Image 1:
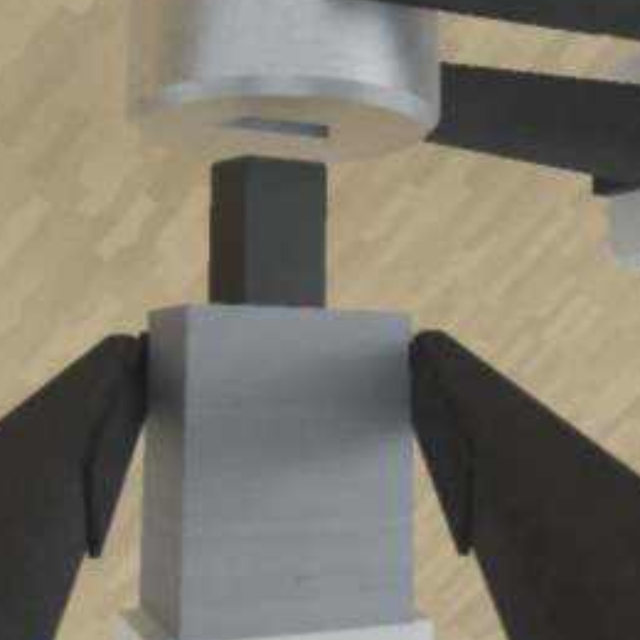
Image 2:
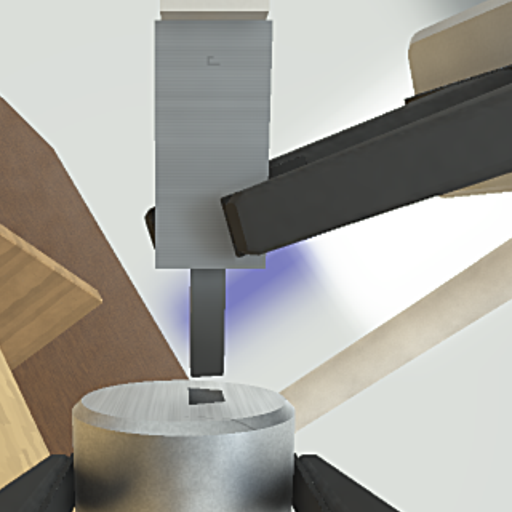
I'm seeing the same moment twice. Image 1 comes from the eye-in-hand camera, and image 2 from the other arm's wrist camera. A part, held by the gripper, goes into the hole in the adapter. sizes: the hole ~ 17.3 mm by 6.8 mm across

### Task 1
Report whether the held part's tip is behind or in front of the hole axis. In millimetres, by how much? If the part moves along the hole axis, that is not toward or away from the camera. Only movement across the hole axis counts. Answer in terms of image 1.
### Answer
0.0 mm
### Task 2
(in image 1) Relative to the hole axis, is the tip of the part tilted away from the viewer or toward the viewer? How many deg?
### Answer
0°
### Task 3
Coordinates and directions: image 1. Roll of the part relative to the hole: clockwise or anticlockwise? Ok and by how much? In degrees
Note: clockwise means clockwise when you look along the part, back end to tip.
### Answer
0°
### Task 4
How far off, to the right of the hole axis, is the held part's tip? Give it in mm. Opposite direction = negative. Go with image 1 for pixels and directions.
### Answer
-0.1
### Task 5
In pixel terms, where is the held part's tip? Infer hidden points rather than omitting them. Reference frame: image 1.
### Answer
[278, 163]
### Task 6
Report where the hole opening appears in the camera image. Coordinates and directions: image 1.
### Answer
[279, 126]
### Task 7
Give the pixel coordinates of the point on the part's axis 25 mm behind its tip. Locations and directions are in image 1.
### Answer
[276, 356]
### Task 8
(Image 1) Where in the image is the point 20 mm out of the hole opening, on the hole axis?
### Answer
[277, 278]
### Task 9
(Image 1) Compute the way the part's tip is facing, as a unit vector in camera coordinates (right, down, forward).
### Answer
[0.02, -0.99, 0.13]
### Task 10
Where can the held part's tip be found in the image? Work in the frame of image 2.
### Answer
[206, 370]
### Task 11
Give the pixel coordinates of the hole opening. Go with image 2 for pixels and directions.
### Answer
[206, 395]
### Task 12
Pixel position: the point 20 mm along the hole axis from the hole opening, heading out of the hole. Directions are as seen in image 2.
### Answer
[206, 291]
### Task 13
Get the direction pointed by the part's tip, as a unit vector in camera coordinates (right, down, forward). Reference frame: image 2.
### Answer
[0.00, 0.98, 0.20]
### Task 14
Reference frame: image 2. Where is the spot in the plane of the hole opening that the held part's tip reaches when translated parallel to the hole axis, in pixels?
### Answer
[205, 395]
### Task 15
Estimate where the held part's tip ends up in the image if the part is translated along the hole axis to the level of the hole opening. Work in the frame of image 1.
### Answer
[279, 126]
